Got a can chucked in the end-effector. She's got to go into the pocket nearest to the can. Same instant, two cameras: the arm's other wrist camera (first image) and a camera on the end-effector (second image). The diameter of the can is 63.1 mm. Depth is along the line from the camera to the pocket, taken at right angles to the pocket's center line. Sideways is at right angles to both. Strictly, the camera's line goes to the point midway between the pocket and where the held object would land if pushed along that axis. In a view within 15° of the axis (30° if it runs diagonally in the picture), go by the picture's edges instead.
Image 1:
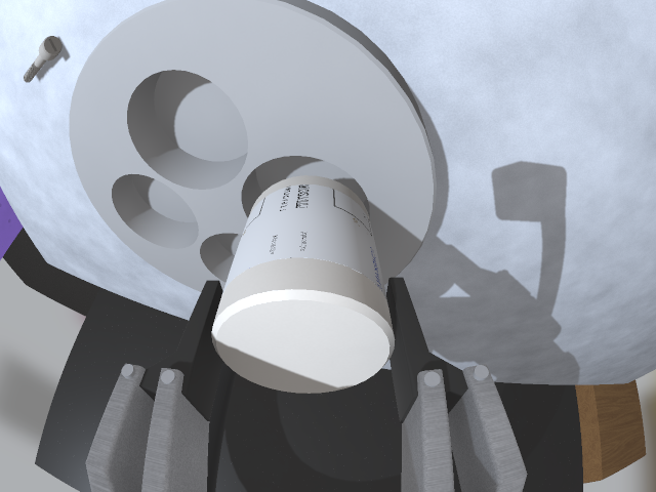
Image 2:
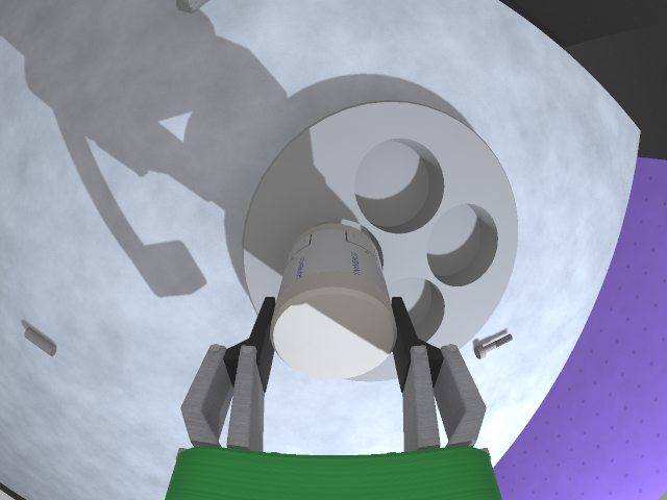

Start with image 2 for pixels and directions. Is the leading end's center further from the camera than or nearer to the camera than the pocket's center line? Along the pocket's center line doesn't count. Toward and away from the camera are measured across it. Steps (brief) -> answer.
Image 2: leading end at [333, 264], pocket at [337, 266]
Image 1: leading end at [309, 229], pocket at [303, 210]
Let g be the gap along the axis, d the offset away from image 2's camera, and s the offset to the right in image 2
s ≈ -1.8 mm
In image 2 it looks -2.6 mm out along the axis: 0.35 g + 0.94 d + 0.01 s = -2.6
In image 1 it looks 8.5 mm out along the axis: 0.71 g - 0.55 d + 0.45 s = 8.5
Solving: g = 8.5 mm, d = -5.9 mm
Final answer: nearer
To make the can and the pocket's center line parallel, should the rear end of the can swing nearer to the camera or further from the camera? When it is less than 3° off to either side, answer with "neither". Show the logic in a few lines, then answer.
Leading end at [333, 264]
50 mm back along its center line: [333, 309]
If it were straight, that would be at [346, 292]
The difference has a component of 10.9 px further from the camera
At about 1.63 px/mm, that's 10.9 / 1.63 = 6.7 mm
Its rear end leans asin(6.7 / 50) = 8° that way, so its leading end points nearer to the camera
Final answer: nearer
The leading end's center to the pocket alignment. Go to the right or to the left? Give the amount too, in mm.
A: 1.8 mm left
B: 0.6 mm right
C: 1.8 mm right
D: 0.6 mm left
C
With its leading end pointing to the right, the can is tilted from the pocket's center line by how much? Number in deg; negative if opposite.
12
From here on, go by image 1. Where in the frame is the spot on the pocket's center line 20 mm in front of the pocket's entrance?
[296, 239]
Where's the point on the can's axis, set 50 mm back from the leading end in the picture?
[305, 301]
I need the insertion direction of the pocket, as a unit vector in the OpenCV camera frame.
[0.13, -0.76, 0.64]
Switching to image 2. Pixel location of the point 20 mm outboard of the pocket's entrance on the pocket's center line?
[342, 276]
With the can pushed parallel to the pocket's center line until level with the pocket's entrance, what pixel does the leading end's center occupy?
[331, 260]
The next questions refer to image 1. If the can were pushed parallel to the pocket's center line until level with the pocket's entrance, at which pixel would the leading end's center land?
[311, 217]
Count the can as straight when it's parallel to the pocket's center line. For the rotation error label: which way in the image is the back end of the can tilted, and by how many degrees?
Right, 5°
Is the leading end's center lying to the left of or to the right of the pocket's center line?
right
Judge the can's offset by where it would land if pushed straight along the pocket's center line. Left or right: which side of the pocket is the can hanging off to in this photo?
right
